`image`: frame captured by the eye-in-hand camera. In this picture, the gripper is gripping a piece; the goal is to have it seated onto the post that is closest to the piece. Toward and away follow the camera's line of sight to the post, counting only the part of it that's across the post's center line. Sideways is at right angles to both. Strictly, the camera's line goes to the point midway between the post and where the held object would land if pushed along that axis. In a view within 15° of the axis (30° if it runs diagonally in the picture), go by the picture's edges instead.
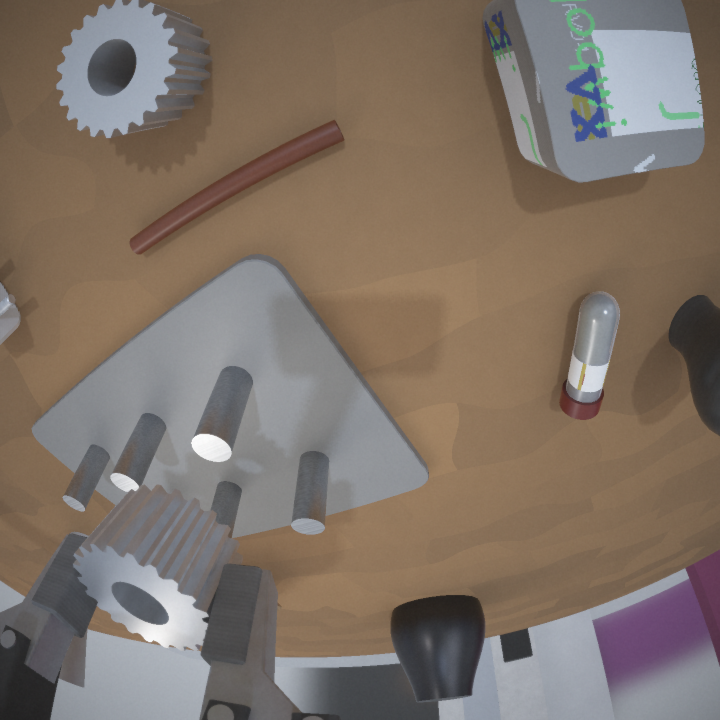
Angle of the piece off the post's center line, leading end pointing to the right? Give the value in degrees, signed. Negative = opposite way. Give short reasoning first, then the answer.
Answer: Leading end at [178, 541]
20 mm back along its center line: [144, 596]
If it were straight, that would be at [159, 611]
The difference has a component of 17.7 px to the left
At about 4.38 px/mm, that's 17.7 / 4.38 = 4.0 mm
Its rear end leans asin(4.0 / 20) = 12° that way, so its leading end points to the right
=> 12
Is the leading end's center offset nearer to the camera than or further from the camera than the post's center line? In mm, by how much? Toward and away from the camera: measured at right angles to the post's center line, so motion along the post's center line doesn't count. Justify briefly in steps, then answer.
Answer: Leading end at [178, 541], post at [211, 448]
Gap along the axis ≈ 31.2 mm
Pushed straight on, it lands at [206, 450]
Its miss has a component of 3.8 px further from the camera
Scale that way ≈ 1.93 px/mm
Offset = 3.8 / 1.93 = 2.0 mm
=> Further, 2.0 mm
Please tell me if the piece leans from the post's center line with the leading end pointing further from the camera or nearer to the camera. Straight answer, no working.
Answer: Further
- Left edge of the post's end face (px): [191, 441]
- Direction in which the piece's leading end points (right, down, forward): [0.05, -0.29, 0.96]
